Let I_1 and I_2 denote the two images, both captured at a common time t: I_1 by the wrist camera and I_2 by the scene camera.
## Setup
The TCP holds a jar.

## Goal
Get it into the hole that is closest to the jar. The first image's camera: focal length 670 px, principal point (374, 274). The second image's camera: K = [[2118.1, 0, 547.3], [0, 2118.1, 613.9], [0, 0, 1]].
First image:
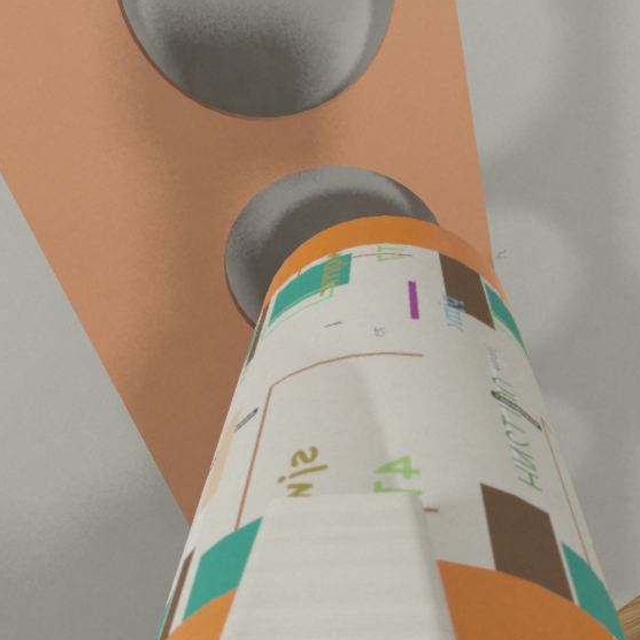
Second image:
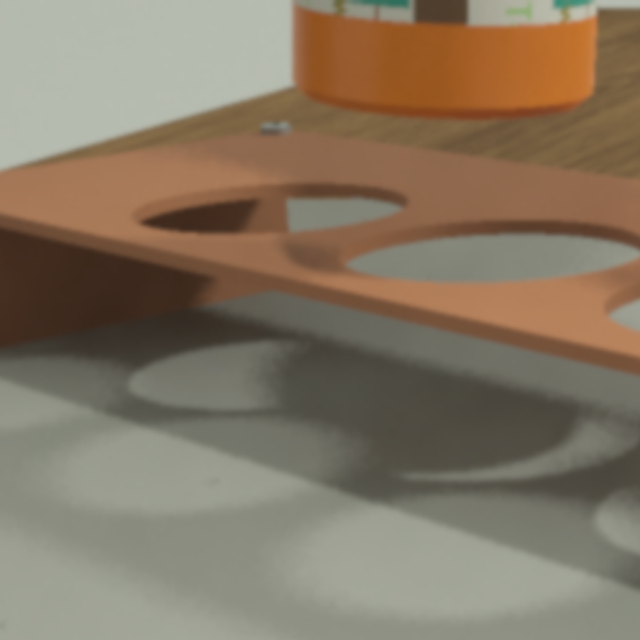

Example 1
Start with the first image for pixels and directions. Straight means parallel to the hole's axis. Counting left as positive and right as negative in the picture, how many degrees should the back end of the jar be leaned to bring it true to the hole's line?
-3°

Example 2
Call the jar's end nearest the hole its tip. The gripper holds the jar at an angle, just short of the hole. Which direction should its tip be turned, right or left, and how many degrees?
Left, 3 degrees

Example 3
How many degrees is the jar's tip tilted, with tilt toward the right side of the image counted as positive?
3°

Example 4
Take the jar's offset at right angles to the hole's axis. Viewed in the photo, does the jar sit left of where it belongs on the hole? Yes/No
No

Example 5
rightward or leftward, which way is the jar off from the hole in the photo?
rightward

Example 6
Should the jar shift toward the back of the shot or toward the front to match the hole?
Toward the back

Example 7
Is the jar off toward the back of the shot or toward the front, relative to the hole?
Toward the front

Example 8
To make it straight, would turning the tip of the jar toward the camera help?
Yes

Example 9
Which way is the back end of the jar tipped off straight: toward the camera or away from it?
The back end is tipped toward the camera.
